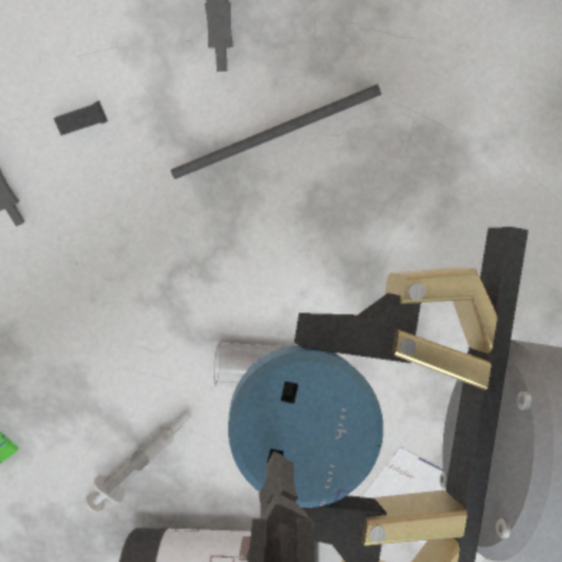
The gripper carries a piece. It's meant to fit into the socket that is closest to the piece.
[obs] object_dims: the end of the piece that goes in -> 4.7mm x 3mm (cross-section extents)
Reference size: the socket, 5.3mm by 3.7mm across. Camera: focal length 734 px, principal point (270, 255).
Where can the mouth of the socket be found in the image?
(275, 459)

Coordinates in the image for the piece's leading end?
(275, 461)

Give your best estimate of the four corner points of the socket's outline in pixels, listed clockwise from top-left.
(270, 448), (284, 451), (279, 471), (266, 468)

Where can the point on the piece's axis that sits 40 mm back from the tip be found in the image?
(279, 538)

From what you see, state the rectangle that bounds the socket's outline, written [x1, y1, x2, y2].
[266, 448, 284, 471]

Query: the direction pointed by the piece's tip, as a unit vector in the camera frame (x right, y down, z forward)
[-0.02, -0.12, 0.99]

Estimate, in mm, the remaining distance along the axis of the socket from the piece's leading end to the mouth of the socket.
1.0 mm

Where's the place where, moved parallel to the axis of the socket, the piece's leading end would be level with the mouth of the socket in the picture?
(274, 460)

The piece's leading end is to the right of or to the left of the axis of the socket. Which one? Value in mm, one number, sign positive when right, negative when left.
-0.1

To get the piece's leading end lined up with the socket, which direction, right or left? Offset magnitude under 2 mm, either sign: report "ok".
ok

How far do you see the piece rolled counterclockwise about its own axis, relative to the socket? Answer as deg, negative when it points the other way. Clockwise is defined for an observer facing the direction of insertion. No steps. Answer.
-16

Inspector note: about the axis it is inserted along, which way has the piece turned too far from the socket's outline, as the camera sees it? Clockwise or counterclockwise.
clockwise

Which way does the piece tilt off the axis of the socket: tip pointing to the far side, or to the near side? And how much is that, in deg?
Near side, 7°

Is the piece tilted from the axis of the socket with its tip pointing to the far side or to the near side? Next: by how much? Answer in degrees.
Near side, 7°
